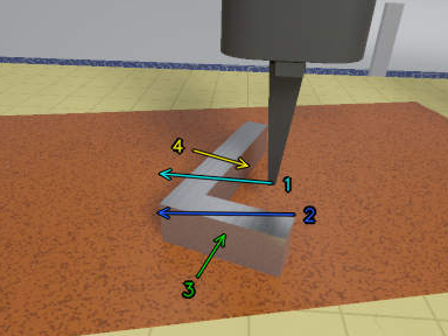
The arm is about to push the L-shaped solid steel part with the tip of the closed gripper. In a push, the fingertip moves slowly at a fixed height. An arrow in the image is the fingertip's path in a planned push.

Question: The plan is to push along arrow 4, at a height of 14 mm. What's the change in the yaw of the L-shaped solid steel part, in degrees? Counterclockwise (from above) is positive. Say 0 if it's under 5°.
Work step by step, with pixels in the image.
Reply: The push goes from (193, 150) to (247, 165).
In the image, it goes mostly right.
The center of mass is at (228, 186).
The push's line passes above the center of mass.
Pushing right, above the center of mass, turns it clockwise.
Answer: -18
